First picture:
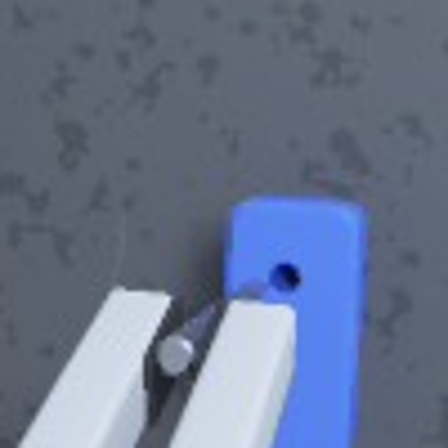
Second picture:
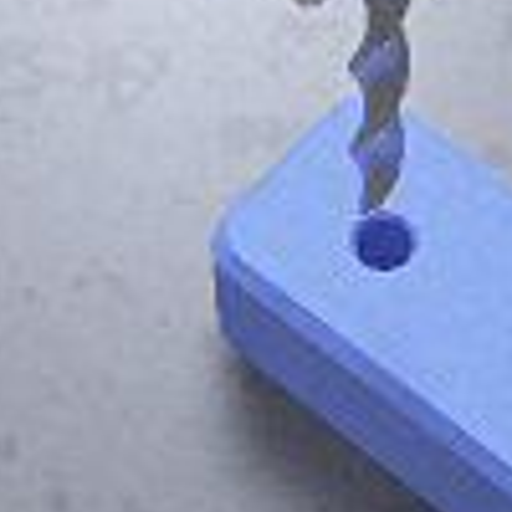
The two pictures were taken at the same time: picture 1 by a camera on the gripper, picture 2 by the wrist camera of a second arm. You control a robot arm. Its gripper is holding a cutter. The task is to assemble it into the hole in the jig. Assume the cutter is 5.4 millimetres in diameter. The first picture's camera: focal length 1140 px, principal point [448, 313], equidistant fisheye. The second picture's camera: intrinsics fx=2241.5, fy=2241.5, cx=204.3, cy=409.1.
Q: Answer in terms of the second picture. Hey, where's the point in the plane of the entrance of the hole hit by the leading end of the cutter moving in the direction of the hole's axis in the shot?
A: [370, 261]
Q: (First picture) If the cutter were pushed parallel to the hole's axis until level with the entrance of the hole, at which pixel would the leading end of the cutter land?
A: [270, 280]
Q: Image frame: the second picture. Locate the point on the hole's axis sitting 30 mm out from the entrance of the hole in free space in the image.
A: [393, 76]
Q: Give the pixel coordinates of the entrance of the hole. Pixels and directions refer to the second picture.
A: [384, 242]
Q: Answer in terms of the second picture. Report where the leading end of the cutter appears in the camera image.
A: [373, 193]
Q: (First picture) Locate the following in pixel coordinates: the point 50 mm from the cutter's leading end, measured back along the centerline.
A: [200, 336]
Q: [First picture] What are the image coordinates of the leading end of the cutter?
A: [259, 289]
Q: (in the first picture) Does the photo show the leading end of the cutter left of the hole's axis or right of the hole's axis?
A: Left
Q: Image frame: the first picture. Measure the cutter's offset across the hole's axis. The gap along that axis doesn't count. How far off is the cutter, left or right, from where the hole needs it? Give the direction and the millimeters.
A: 2.6 mm left
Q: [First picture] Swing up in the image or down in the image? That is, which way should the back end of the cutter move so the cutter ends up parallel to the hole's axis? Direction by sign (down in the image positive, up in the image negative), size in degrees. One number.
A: 0
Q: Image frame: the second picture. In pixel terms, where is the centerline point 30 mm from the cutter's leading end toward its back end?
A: [381, 9]
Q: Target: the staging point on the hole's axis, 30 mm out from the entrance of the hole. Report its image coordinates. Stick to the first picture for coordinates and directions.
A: [257, 301]
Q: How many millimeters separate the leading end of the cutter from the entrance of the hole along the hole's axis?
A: 13.4 mm
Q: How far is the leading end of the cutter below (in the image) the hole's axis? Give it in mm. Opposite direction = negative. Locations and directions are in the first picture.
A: 0.2
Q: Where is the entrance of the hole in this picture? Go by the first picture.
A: [283, 279]
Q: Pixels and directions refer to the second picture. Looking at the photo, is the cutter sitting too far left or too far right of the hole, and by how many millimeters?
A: Too far left, 1.3 mm
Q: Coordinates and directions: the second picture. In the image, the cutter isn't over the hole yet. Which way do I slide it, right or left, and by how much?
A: Right, 1.3 mm
